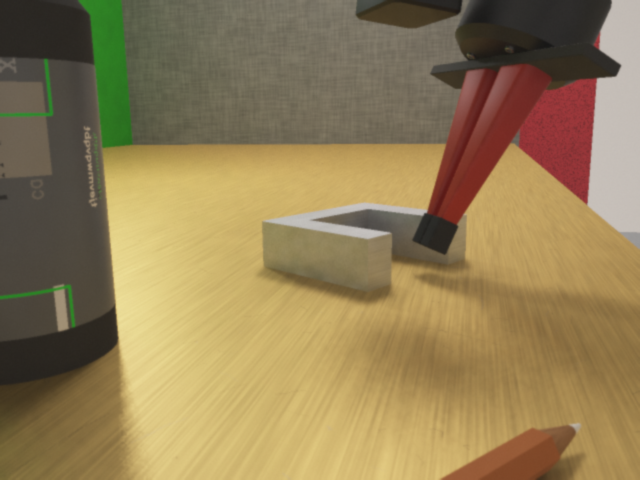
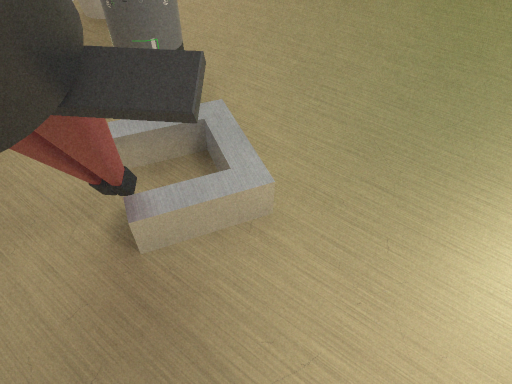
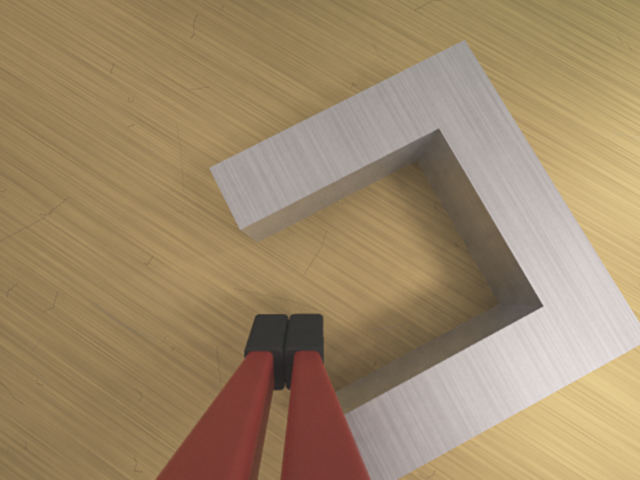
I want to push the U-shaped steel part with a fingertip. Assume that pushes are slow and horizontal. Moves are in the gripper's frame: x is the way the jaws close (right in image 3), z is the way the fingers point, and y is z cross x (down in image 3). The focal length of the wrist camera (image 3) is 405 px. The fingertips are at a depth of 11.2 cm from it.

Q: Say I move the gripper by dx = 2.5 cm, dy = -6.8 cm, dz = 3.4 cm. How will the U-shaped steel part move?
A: It slides, and turns clockwise by about 35° (seen from above).
